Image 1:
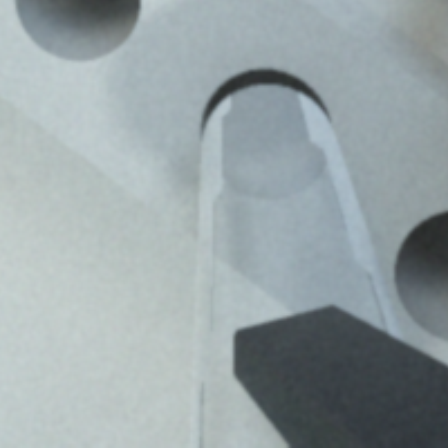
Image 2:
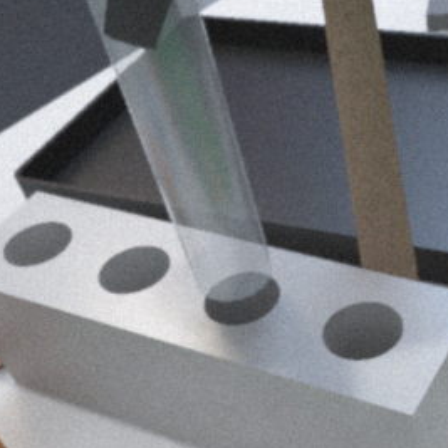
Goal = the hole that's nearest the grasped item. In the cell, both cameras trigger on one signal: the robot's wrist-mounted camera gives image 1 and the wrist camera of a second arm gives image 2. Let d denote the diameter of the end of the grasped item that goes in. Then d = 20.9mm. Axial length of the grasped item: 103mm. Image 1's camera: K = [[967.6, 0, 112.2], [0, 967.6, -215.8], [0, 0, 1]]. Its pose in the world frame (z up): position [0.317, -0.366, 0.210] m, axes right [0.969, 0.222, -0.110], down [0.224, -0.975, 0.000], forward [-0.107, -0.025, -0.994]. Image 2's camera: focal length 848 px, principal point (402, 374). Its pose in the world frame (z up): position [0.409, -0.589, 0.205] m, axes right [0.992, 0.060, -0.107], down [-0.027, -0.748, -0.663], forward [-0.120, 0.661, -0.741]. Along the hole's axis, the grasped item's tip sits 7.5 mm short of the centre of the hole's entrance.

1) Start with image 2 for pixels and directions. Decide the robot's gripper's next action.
It's lined up and straight, so guide it straight in.
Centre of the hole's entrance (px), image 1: (266, 134)
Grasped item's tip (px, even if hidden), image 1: (269, 149)
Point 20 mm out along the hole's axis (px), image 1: (272, 184)
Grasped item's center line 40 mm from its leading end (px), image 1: (287, 280)
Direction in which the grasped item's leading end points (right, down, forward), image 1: [0.11, 0.00, 0.99]
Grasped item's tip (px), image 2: (235, 277)
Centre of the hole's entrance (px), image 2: (242, 298)
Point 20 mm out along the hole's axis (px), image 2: (222, 241)
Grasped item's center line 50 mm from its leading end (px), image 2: (180, 111)
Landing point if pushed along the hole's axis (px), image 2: (242, 297)
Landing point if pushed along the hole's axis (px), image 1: (266, 132)
